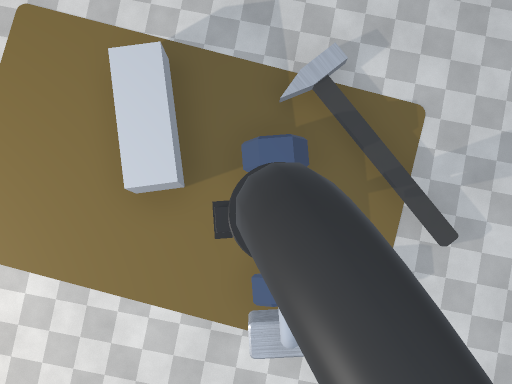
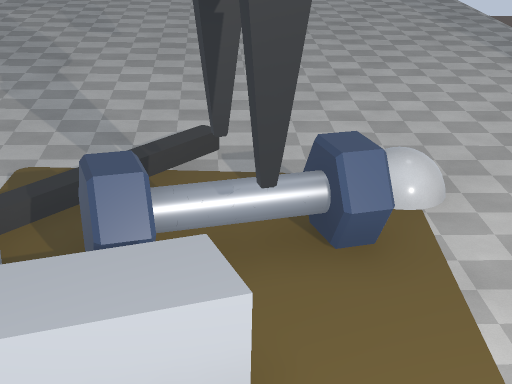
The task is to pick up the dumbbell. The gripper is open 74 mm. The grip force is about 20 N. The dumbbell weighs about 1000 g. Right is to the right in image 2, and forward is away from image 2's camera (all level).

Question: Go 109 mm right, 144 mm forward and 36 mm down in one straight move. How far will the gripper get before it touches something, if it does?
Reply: About 57 mm
